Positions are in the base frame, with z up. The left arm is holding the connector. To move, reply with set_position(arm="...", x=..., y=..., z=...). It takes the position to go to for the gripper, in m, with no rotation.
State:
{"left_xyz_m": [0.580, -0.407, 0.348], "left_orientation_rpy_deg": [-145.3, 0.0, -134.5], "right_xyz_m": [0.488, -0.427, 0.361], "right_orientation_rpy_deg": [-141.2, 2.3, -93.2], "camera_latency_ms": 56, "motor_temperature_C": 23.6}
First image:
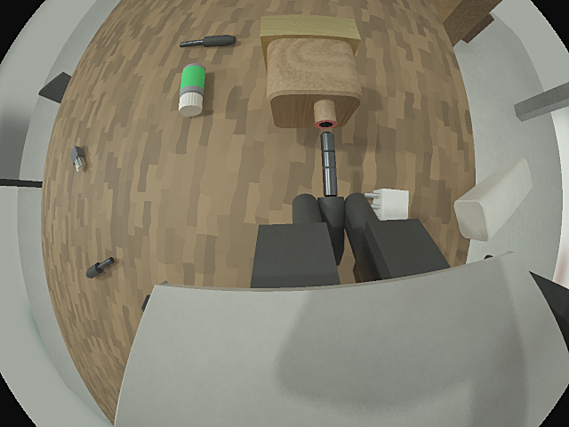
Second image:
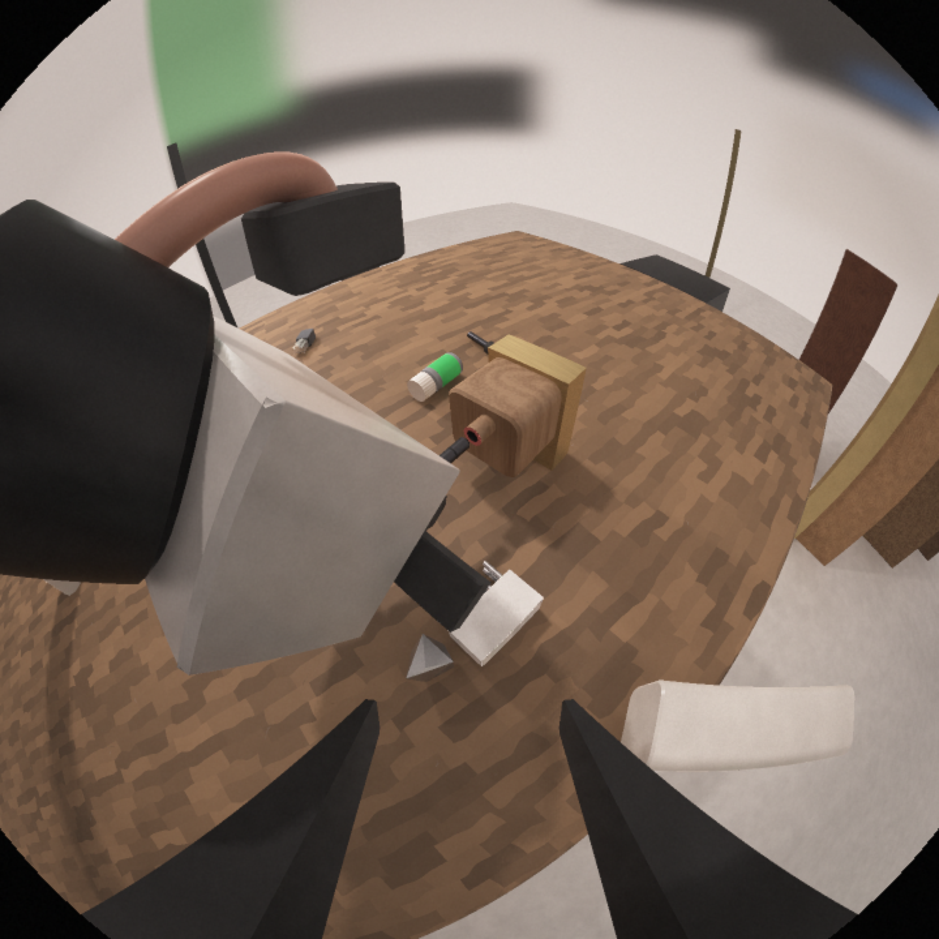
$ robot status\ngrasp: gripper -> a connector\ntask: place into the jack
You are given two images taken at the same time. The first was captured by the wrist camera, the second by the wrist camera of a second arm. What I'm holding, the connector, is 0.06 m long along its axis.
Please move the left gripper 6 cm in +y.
set_position(arm="left", x=0.580, y=-0.347, z=0.348)
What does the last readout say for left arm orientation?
[-145.3, 0.0, -134.5]
